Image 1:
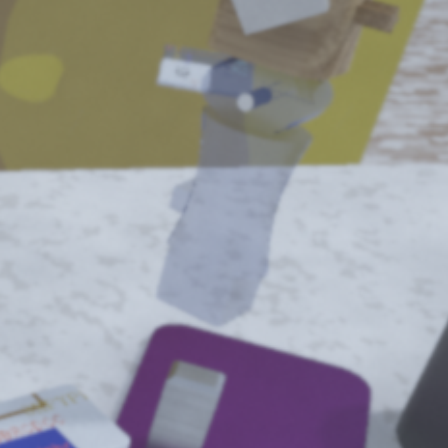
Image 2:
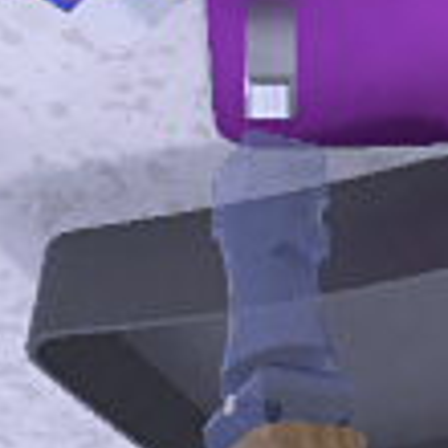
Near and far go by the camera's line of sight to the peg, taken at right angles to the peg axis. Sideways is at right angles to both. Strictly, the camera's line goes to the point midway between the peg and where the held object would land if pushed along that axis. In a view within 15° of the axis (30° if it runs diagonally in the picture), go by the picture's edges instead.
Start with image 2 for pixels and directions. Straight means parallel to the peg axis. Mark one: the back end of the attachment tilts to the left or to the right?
right
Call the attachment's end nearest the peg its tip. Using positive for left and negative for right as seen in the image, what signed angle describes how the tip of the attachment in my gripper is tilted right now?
3°
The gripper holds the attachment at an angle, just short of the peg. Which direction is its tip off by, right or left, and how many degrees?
Left, 3 degrees
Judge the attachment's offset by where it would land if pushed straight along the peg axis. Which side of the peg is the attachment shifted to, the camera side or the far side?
The camera side, 4.0 mm.
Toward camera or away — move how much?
4.0 mm away from the camera.
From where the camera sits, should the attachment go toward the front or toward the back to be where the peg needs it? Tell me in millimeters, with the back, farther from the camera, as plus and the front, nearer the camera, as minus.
+4.0 mm
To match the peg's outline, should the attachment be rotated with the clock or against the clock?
against
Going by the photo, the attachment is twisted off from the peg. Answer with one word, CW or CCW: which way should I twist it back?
CCW
